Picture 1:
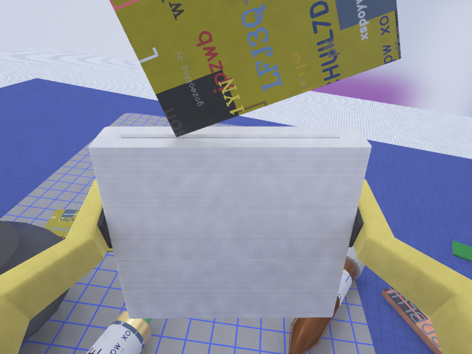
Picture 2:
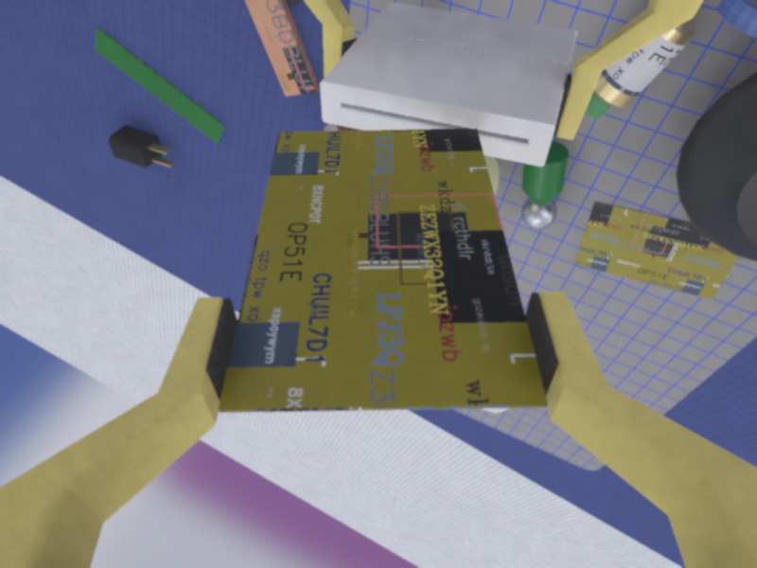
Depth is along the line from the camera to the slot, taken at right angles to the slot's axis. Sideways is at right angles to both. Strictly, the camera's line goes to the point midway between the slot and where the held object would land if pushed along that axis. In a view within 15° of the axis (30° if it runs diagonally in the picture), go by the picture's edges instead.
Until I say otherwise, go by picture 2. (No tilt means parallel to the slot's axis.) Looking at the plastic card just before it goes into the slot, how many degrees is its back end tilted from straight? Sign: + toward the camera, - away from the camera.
+10°

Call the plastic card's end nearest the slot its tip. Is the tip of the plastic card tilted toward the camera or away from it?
away

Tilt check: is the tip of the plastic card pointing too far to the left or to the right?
left

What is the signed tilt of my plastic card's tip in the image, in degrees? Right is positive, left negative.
-17°

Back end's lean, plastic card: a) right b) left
a

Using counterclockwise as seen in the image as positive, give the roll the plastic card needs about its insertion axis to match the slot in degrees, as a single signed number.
-2

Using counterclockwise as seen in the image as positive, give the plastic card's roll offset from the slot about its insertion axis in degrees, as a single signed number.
2

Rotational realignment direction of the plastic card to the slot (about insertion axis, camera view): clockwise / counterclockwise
clockwise

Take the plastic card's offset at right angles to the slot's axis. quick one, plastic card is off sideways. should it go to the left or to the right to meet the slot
to the right
